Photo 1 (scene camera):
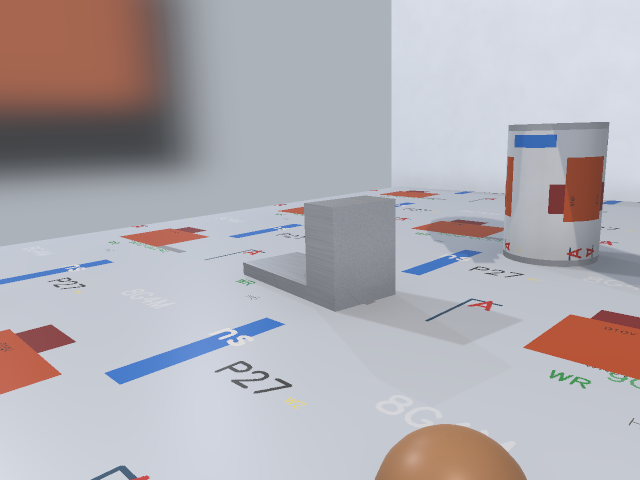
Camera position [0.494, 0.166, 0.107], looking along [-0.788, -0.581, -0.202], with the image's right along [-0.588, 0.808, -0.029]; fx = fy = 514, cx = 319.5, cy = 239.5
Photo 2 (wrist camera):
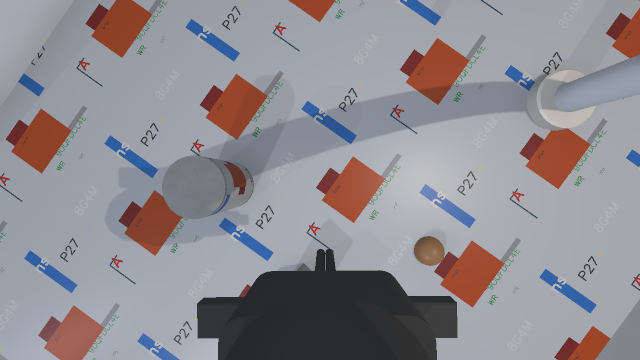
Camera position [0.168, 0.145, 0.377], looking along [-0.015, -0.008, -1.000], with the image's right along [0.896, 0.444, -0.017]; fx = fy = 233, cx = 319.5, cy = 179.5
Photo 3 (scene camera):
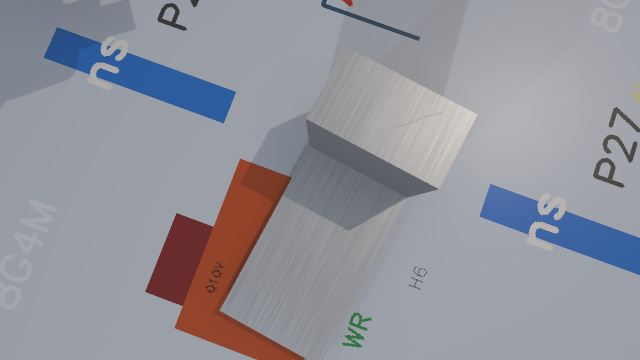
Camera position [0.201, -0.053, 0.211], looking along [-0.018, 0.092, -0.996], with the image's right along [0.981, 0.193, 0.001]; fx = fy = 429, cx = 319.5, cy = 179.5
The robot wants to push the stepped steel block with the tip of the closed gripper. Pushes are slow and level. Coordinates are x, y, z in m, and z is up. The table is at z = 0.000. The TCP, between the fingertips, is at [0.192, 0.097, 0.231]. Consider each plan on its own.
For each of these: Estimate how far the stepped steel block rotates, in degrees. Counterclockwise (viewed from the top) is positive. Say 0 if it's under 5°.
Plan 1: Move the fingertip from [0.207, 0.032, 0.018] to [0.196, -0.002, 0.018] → 26
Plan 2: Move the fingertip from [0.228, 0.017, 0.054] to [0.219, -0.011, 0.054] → 0
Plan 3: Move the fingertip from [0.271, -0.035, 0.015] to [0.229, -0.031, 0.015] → 0
